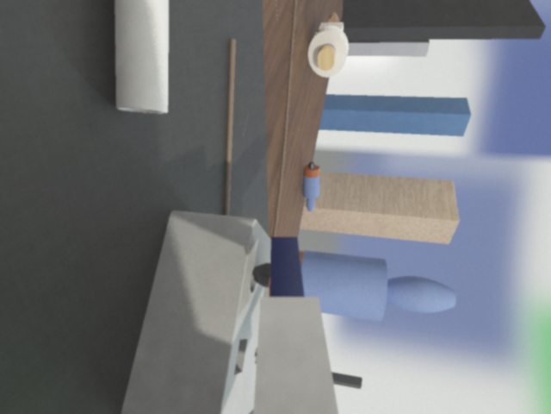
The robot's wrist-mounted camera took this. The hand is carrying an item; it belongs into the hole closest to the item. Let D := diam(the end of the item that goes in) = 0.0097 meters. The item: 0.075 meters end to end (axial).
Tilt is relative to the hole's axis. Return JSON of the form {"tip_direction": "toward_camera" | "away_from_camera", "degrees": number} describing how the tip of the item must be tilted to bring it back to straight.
{"tip_direction": "away_from_camera", "degrees": 3.8}

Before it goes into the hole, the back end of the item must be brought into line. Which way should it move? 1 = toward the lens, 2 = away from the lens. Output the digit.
1

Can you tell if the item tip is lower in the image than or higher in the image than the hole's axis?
higher

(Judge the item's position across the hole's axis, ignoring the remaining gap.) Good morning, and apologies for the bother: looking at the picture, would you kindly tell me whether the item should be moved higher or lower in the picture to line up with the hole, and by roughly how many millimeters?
Lower, by 2.4 mm

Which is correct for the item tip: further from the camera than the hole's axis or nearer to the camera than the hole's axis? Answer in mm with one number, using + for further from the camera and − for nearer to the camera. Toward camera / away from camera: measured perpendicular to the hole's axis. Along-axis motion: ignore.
-0.7

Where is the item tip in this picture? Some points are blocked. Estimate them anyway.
(255, 273)

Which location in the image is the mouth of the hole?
(253, 279)

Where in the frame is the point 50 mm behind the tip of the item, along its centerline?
(384, 289)

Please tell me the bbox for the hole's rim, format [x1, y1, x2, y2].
[250, 267, 257, 292]

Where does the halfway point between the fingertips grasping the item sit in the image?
(283, 273)

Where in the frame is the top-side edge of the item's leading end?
(256, 266)

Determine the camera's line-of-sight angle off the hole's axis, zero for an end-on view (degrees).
76.3°

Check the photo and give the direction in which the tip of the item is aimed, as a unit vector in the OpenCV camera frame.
[-0.99, -0.10, 0.14]

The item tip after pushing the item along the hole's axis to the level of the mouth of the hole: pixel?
(254, 273)
